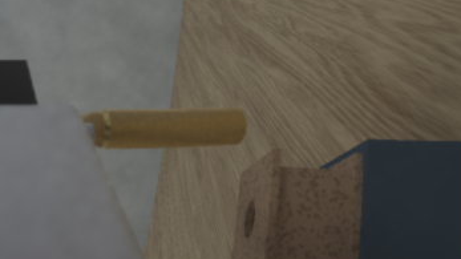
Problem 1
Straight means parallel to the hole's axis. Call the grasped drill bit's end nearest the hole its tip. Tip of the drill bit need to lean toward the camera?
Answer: Yes
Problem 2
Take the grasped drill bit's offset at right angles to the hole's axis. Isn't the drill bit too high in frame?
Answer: Yes
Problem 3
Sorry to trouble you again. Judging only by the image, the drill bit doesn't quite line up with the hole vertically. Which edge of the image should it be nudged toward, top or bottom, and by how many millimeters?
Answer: Bottom, 23 mm
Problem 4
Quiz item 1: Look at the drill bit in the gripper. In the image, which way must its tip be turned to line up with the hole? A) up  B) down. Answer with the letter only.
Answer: B
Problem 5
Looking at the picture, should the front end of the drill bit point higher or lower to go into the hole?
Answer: lower
